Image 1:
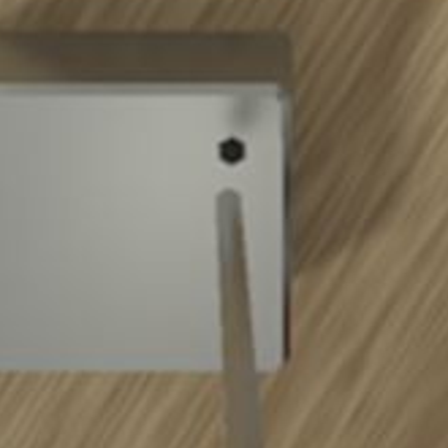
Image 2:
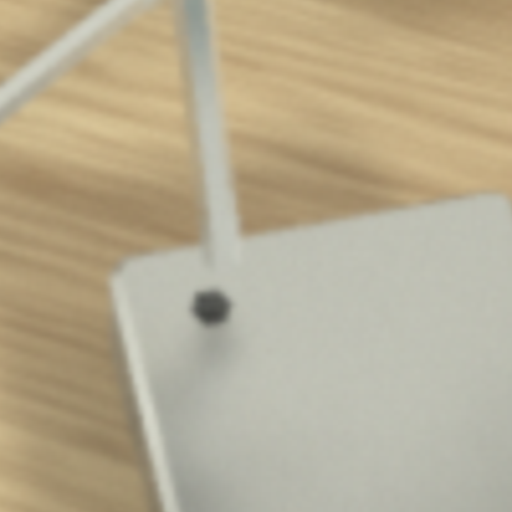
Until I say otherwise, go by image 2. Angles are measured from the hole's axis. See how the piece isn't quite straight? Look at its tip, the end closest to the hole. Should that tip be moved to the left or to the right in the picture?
Left
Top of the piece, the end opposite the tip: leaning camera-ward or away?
Away
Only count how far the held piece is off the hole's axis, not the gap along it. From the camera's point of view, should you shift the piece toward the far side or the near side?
The near side
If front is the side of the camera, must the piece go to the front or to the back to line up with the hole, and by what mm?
To the front, 0.7 mm.
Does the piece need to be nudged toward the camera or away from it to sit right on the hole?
Toward it
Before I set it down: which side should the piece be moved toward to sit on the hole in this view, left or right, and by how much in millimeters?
Left, 0.9 millimeters
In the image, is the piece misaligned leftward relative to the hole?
No
